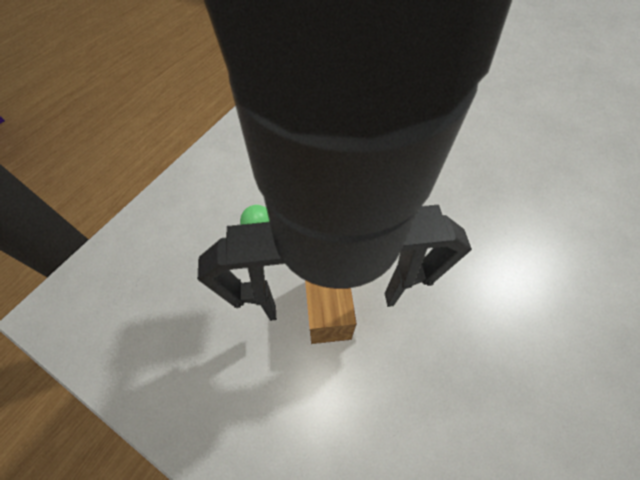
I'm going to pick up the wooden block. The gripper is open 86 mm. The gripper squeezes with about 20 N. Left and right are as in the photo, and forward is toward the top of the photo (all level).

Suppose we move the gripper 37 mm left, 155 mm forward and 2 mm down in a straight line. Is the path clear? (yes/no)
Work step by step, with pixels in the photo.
Path of the gripper's tip: (331, 306) to (291, 158)
Height above the table: 41 mm to 39 mm
Nothing is in the way.
Answer: yes
